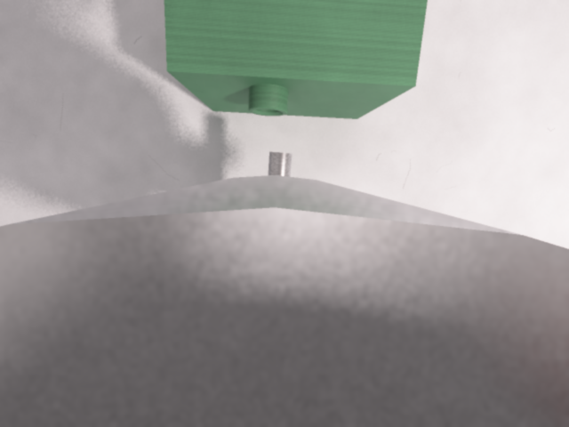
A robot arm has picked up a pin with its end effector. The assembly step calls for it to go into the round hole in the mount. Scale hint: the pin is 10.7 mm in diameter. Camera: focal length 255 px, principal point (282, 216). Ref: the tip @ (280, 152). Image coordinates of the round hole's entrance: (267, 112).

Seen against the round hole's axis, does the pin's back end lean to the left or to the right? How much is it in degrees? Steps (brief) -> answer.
Tip at (280, 152)
10 mm back along its center line: (279, 174)
If it were straight, that would be at (279, 174)
The difference has a component of 0.6 px to the left
At about 2.1 px/mm, that's 0.6 / 2.1 = 0.3 mm
Its back end leans asin(0.3 / 10) = 2° that way, so its tip points to the right
Answer: left, 2°
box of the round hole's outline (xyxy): [255, 109, 280, 115]
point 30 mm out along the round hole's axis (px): (265, 176)
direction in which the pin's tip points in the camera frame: [0.08, -0.97, -0.22]
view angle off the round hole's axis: 79°
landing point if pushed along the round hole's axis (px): (282, 110)
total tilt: 2°
